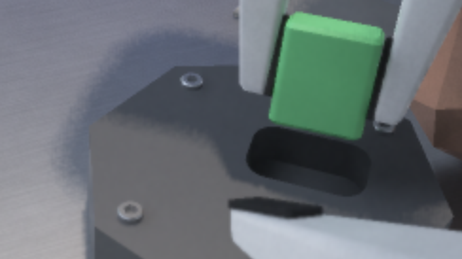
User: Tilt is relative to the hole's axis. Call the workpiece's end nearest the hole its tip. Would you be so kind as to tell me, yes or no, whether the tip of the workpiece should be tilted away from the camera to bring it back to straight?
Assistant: Yes
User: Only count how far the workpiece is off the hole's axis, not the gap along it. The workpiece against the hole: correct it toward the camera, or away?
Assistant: away
